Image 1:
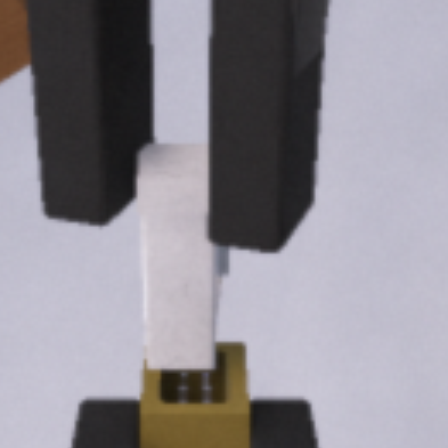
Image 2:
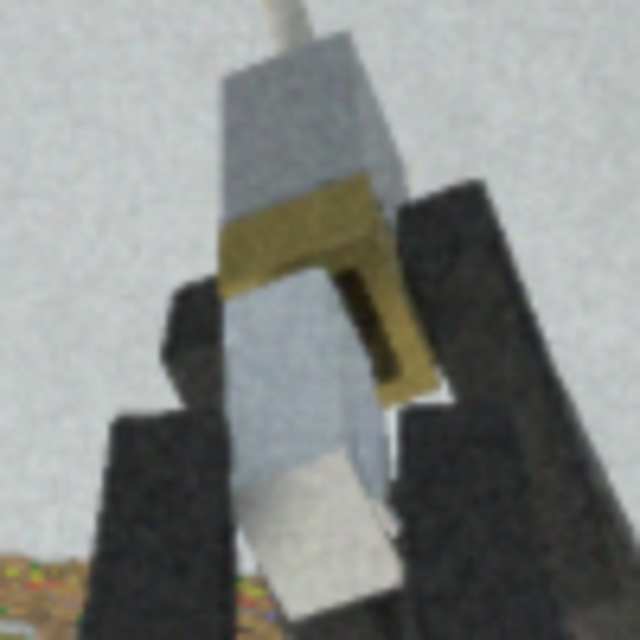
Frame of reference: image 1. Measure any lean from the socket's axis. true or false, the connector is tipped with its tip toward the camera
false
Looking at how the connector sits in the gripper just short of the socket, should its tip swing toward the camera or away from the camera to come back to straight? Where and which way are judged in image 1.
Its tip should swing 5° toward the camera.
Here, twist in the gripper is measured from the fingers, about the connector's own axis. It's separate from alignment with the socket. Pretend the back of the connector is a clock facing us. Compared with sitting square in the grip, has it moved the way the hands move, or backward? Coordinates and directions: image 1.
It has moved backward, 21°.
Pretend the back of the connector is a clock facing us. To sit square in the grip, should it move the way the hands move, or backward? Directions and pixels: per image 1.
It should move the way the hands move, 21°.
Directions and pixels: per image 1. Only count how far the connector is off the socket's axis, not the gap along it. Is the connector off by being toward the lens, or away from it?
Away from the lens, 3 mm.
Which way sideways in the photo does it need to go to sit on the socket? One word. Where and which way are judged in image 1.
right
